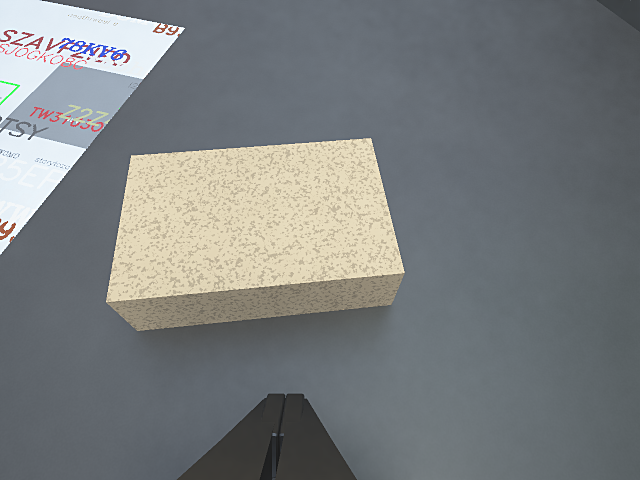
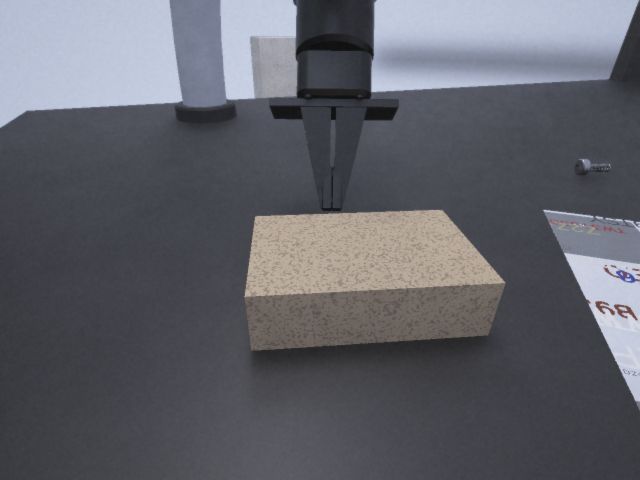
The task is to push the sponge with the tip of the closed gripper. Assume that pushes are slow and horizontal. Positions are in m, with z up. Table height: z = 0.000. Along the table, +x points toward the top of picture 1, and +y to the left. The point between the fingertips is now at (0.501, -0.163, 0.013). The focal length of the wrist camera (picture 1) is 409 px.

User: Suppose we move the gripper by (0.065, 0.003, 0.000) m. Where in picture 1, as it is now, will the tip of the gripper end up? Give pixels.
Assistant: (285, 251)

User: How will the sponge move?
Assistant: It slides, and turns counterclockwise by about 5° (seen from above).
